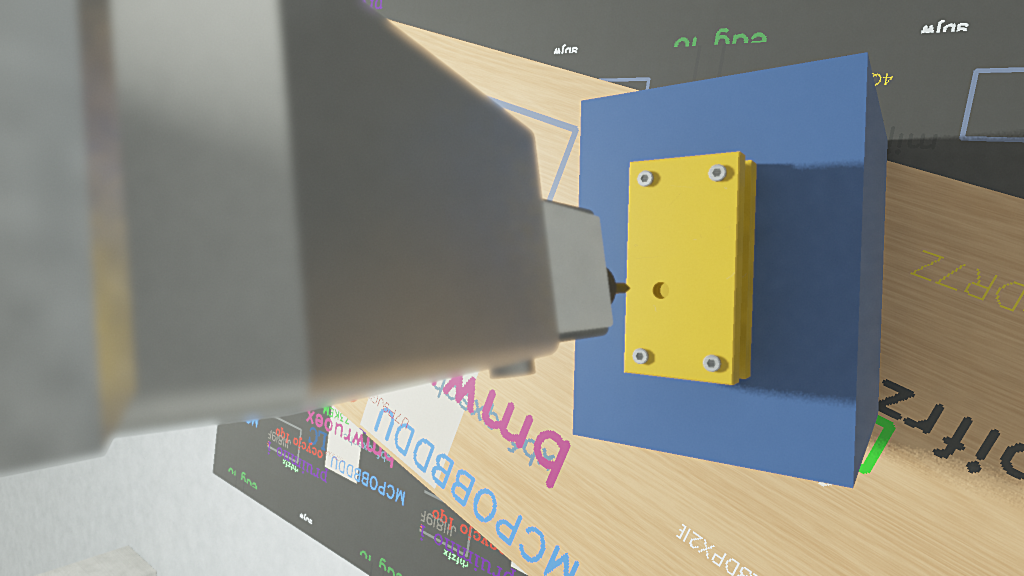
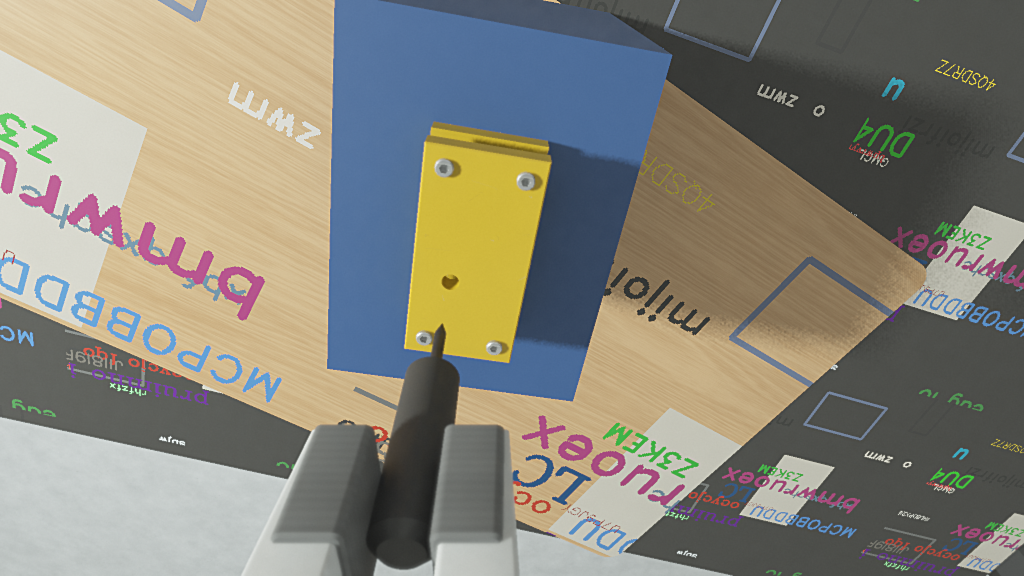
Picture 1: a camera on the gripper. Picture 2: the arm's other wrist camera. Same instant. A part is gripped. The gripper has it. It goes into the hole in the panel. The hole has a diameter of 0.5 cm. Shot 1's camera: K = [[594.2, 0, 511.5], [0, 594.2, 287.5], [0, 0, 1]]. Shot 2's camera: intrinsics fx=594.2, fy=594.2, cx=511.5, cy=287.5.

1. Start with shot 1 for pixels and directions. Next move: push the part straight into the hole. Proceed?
Yes. It's lined up and straight, so slide it straight in.
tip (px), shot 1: (629, 288)
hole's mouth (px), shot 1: (660, 290)
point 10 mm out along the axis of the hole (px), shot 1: (647, 290)
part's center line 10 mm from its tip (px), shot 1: (613, 288)
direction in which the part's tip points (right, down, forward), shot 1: [0.56, 0.00, 0.83]
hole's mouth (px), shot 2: (450, 282)
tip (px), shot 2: (442, 323)
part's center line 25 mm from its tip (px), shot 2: (430, 390)
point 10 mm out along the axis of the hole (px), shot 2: (446, 300)
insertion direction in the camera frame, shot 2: [0.00, -0.50, 0.87]
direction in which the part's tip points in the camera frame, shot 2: [0.00, -0.50, 0.87]
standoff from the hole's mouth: 22 mm
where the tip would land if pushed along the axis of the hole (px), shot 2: (450, 280)
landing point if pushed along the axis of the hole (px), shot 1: (660, 288)
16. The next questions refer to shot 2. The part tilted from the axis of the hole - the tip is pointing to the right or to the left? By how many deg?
0°
